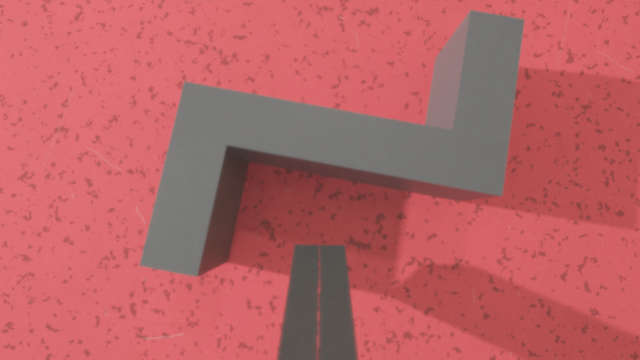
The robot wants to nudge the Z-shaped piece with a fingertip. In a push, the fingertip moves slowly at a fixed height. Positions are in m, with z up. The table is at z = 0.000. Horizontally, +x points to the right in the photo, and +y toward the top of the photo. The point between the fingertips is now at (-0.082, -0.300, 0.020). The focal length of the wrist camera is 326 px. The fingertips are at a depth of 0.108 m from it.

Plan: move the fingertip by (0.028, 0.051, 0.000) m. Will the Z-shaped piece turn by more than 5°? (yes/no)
yes

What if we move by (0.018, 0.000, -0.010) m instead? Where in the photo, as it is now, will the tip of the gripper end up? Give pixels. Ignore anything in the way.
(368, 260)

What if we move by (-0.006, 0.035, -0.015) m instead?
(303, 167)
